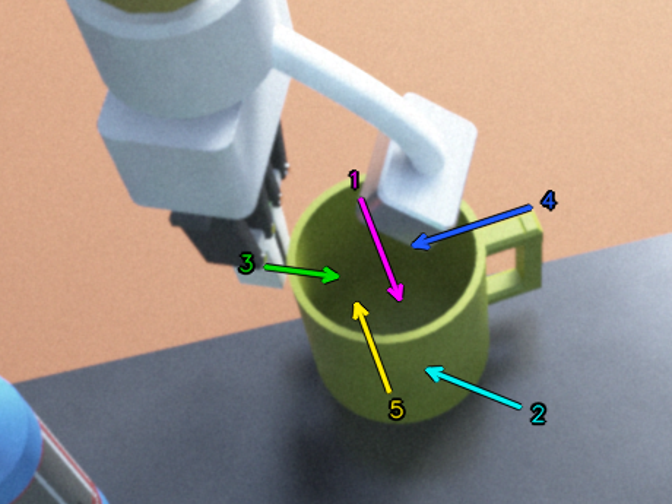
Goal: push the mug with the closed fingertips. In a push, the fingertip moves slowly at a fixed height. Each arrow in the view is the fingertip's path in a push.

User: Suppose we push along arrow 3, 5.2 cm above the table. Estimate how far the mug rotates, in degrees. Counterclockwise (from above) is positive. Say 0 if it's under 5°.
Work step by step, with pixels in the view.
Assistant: The push goes from (266, 267) to (336, 276).
In the view, it goes mostly right.
The center of mass is at (407, 305). Projected to the push's height, it's at (404, 286).
The push's line passes through the center of mass.
Pushing right, through the center of mass, slides it with almost no turn.
Answer: 0
